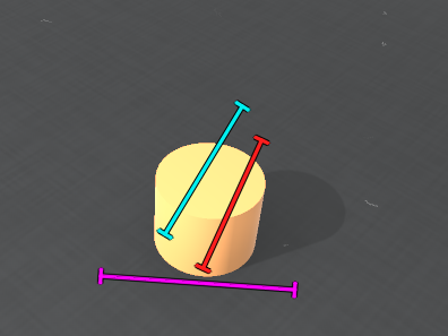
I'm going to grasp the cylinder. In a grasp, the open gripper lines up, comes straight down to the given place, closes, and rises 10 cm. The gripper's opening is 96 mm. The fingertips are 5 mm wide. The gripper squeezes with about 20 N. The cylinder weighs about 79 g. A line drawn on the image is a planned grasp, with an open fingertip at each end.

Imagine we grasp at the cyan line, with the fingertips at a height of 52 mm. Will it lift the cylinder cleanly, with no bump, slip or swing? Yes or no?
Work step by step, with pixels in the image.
Open fingertips: [164, 234] and [242, 106]
Way in: clear.
Between the pads: nothing. They close 11 mm short of it.
Answer: No
